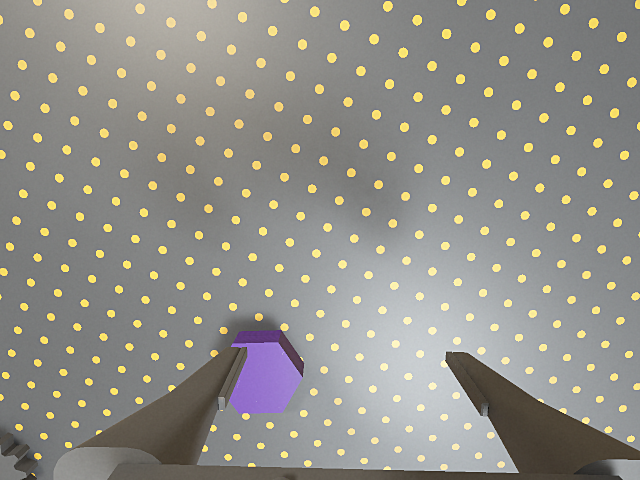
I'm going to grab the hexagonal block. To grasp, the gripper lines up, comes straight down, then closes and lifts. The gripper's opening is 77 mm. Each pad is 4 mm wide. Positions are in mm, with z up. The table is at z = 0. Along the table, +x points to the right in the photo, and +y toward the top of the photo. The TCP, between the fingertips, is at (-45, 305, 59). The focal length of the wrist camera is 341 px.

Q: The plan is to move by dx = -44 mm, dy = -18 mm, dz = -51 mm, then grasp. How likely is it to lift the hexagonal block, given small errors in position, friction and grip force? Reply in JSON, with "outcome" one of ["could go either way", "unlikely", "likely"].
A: {"outcome": "could go either way"}
